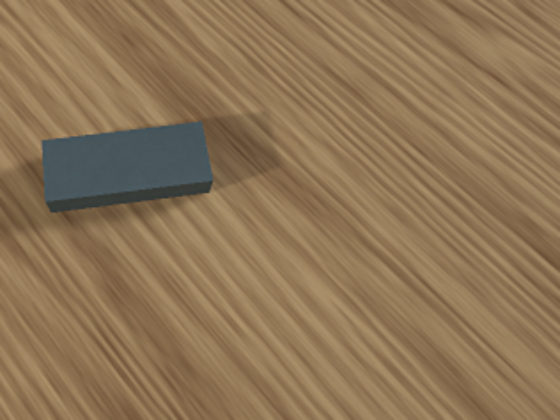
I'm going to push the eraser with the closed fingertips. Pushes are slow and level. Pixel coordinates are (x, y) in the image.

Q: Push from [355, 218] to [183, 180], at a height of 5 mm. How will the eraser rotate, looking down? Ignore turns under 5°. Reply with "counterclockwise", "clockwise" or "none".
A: none
